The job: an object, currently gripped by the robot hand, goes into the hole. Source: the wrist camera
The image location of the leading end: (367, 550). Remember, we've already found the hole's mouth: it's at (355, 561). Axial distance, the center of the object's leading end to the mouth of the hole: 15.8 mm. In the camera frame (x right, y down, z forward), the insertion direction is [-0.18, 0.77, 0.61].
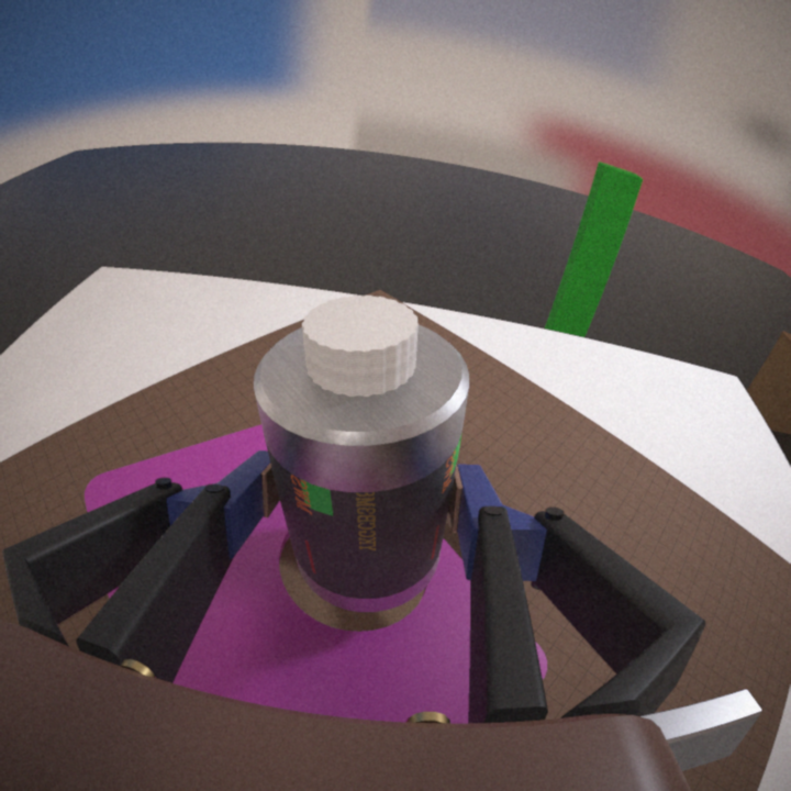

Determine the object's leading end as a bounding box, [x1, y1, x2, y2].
[302, 499, 433, 609]
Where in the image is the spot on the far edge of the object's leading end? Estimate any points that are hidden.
(379, 500)
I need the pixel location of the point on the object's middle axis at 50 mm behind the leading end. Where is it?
(364, 461)
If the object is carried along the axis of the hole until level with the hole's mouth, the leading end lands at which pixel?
(362, 569)
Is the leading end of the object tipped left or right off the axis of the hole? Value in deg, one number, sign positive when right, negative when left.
9
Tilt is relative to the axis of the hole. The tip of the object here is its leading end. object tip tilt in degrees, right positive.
9
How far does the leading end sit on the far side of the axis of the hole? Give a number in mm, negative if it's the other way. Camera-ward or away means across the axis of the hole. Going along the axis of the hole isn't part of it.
-3
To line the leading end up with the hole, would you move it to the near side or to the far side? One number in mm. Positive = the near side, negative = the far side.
-3
